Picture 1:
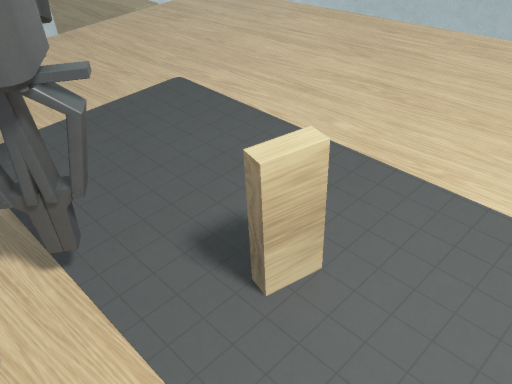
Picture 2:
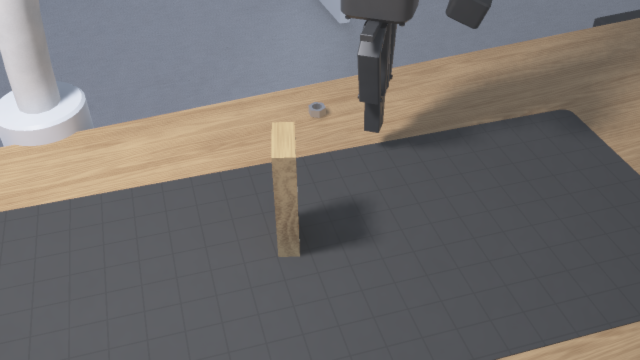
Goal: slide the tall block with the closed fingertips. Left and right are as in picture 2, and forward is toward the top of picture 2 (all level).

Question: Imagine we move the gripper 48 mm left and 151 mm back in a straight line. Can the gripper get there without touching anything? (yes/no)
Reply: yes
